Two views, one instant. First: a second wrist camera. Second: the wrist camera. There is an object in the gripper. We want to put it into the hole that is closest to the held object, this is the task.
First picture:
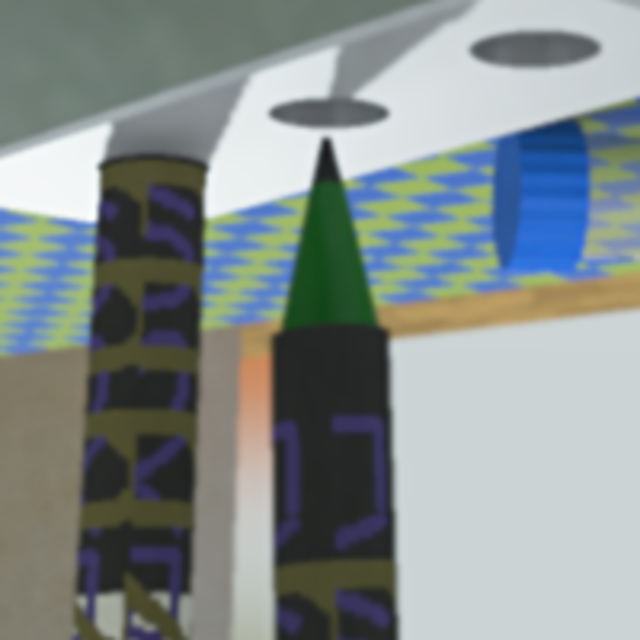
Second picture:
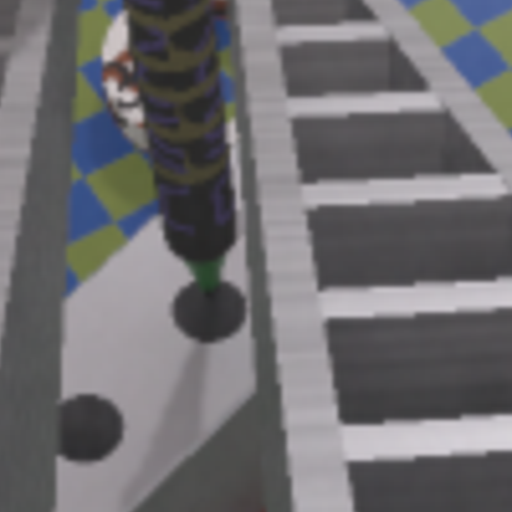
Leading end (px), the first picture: (326, 137)
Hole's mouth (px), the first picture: (329, 113)
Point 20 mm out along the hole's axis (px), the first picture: (324, 421)
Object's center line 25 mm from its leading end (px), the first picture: (334, 528)
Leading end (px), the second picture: (210, 296)
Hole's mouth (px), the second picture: (209, 309)
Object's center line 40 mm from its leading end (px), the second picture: (177, 68)
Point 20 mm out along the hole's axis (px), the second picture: (201, 207)
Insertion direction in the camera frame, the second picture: [0.04, 0.71, 0.70]
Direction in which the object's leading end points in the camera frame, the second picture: [0.08, 0.71, 0.70]
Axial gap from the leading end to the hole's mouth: 1.4 mm
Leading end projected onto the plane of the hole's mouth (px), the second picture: (211, 303)
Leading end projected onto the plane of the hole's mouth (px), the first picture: (326, 116)
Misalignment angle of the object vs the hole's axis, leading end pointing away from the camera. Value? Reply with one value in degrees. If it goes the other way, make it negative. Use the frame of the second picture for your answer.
0
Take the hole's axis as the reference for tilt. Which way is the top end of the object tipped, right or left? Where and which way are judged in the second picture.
It's tipped left.
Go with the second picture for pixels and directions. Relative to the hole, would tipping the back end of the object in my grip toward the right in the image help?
Yes
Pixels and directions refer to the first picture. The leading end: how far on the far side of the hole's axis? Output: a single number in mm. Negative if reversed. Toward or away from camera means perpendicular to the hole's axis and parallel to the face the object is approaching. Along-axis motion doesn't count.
0.8
